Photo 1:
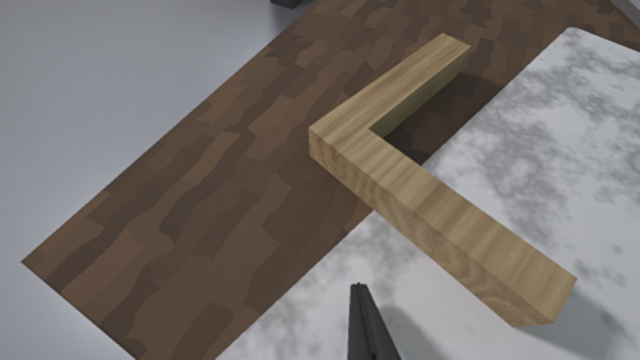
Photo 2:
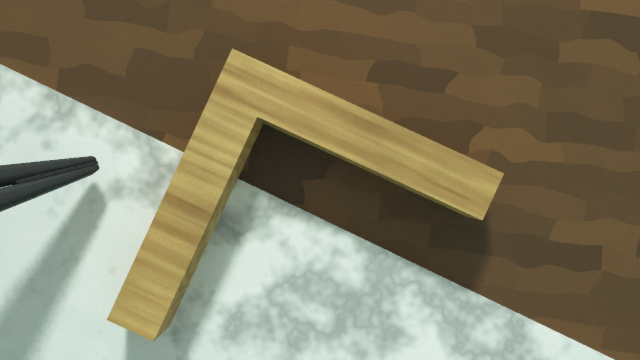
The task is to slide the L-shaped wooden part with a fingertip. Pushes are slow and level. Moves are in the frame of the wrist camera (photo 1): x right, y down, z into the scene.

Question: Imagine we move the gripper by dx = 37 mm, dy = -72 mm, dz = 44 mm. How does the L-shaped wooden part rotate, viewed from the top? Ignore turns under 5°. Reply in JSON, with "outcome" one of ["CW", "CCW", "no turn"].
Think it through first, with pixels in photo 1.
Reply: The push goes from (357, 290) to (402, 160).
In photo 1, it goes mostly up.
The center of mass is at (409, 143). Projected to the push's height, it's at (407, 147).
The push's line passes through the center of mass.
Pushing up, through the center of mass, slides it with almost no turn.
Answer: {"outcome": "no turn"}

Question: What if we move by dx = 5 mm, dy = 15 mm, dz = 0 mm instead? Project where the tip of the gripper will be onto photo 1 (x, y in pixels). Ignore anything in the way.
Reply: (367, 319)

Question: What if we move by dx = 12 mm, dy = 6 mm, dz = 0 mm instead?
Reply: (380, 302)

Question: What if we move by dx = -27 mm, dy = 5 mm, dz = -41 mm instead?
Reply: (301, 347)
